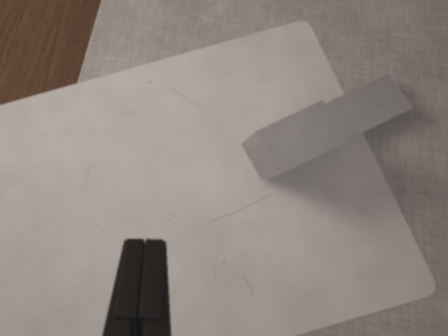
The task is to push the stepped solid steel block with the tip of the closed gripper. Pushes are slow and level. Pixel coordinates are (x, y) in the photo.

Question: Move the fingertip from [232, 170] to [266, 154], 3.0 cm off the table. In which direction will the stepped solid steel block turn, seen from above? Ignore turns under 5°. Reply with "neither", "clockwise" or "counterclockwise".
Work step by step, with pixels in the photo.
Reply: In the photo, it goes mostly right.
The center of mass is at [307, 134]. Projected to the push's height, it's at [313, 131].
The push's line passes through the center of mass.
Pushing right, through the center of mass, slides it with almost no turn.
Answer: neither
